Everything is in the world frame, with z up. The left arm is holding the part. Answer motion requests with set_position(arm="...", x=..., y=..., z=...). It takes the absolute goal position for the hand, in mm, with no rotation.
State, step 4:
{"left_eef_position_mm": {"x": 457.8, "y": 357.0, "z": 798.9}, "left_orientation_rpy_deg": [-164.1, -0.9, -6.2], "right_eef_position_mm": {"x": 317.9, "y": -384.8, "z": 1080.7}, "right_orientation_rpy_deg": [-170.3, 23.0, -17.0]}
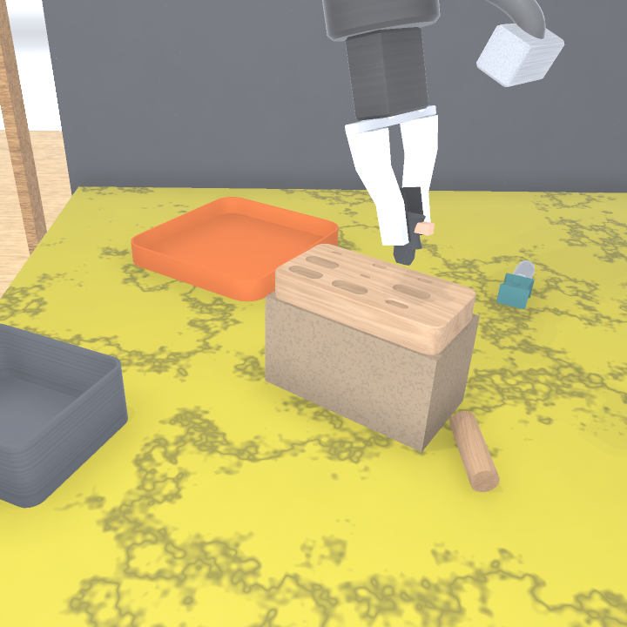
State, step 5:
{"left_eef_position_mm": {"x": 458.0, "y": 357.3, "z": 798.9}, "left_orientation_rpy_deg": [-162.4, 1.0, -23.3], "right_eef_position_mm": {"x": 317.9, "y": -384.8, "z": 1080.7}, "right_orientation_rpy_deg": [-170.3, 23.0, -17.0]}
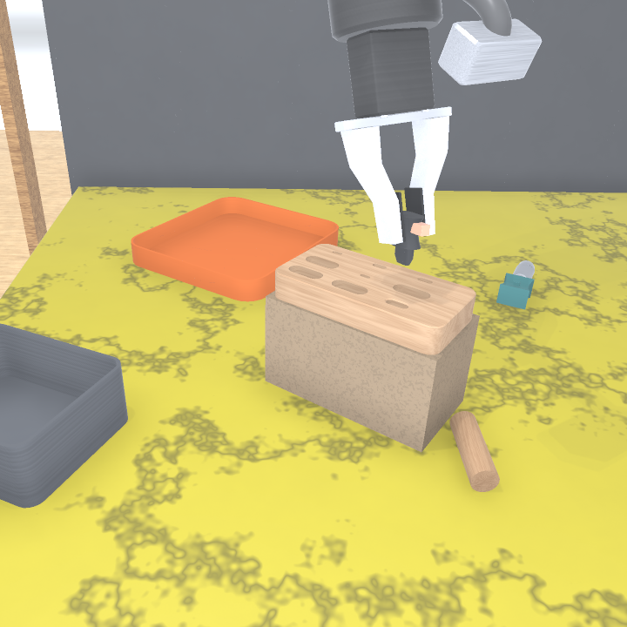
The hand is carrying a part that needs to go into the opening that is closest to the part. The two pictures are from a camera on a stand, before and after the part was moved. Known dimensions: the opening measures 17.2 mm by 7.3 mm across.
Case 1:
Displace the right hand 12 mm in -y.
set_position(arm="right", x=317.9, y=-396.8, z=1080.7)
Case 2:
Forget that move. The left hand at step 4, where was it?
{"x": 457.8, "y": 357.0, "z": 798.9}
